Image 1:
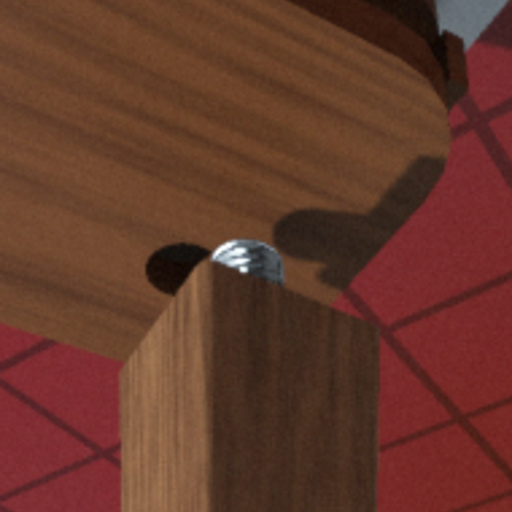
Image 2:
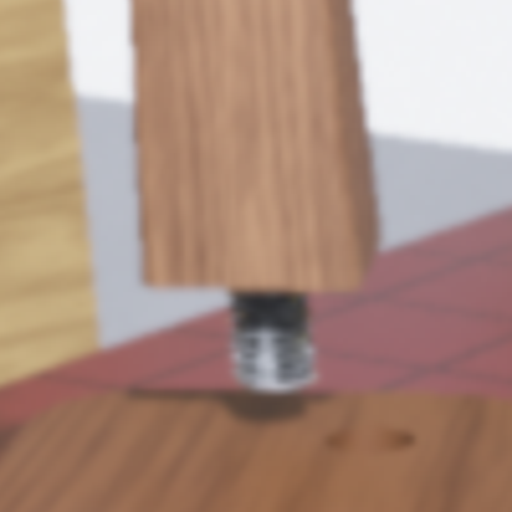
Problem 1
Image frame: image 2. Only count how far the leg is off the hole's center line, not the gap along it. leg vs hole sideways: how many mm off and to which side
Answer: 10.8 mm, left
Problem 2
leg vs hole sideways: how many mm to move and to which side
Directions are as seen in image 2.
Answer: 10.8 mm, right
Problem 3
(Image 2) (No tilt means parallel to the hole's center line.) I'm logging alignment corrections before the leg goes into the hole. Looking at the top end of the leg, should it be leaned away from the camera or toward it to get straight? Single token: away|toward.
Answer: away
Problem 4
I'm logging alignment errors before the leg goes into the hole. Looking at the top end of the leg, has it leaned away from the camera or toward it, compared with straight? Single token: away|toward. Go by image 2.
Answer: toward
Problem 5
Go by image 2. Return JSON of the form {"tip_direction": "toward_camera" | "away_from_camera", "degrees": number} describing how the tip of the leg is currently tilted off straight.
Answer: {"tip_direction": "away_from_camera", "degrees": 2}
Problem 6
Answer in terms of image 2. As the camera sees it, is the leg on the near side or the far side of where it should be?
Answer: the far side
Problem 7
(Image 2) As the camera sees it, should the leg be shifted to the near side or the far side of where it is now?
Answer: the near side
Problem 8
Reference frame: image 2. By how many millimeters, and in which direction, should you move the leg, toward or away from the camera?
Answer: 5.2 mm toward the camera
